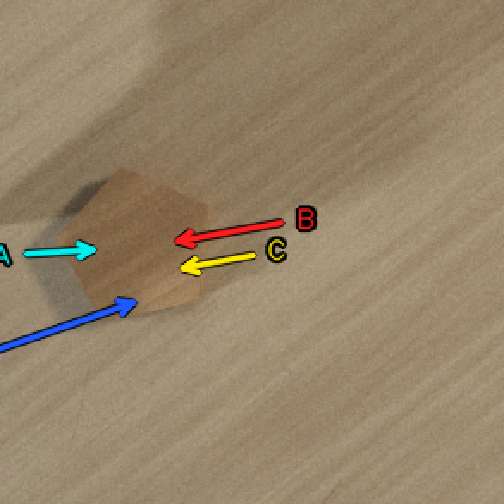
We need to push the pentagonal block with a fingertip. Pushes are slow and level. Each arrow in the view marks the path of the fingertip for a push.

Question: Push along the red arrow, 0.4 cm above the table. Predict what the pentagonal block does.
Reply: It slides along with almost no turn.
